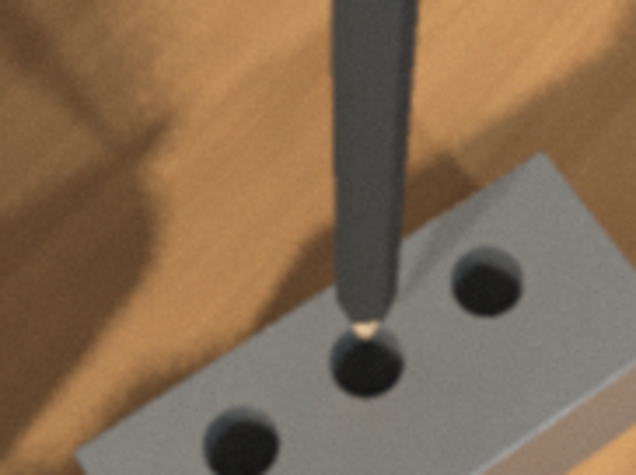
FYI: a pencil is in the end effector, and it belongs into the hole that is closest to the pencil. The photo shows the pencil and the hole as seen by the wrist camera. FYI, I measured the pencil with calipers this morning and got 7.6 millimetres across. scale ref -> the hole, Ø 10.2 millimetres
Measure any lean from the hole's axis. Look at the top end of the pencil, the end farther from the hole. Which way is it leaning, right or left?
Right

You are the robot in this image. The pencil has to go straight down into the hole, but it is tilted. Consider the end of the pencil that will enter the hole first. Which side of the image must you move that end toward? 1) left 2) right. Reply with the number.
2

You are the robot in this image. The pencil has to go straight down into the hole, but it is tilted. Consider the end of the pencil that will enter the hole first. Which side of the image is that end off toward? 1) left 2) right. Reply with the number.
1

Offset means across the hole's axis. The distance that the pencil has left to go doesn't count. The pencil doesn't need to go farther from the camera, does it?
No, it doesn't.

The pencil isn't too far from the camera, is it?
Yes, it is.
